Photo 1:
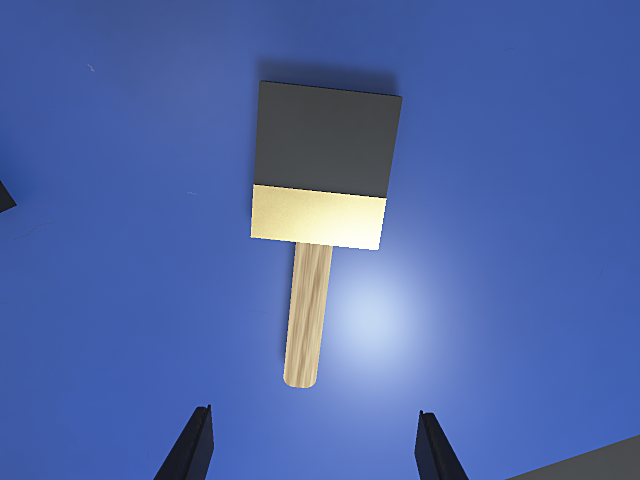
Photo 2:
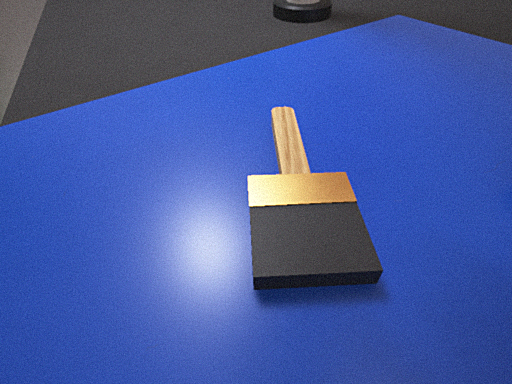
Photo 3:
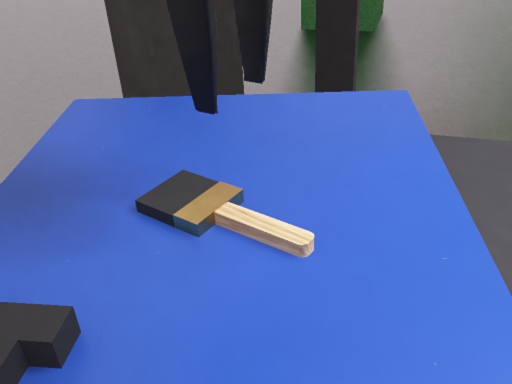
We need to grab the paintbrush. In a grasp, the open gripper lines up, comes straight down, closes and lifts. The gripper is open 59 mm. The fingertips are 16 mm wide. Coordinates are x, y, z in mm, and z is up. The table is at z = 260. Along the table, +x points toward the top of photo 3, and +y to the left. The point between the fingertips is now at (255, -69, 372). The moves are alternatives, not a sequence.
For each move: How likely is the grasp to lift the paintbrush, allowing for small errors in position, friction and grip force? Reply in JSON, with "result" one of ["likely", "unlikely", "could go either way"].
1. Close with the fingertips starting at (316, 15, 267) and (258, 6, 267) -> {"result": "unlikely"}
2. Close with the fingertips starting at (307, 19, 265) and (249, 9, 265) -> {"result": "unlikely"}
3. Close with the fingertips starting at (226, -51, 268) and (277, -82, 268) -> {"result": "likely"}
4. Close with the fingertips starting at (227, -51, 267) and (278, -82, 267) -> {"result": "likely"}
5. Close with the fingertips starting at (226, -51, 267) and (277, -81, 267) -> {"result": "likely"}
